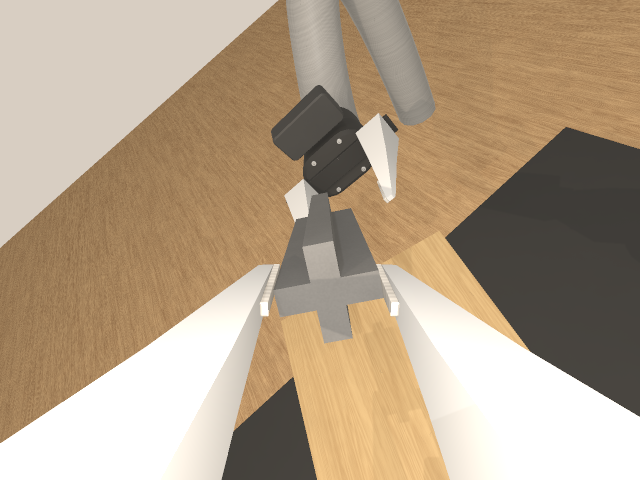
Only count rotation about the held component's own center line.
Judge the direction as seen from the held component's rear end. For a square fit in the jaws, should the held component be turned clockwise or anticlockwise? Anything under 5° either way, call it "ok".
Clockwise
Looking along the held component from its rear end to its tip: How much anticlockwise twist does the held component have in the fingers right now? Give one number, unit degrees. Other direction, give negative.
12
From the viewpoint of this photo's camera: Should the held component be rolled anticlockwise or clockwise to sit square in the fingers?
Clockwise
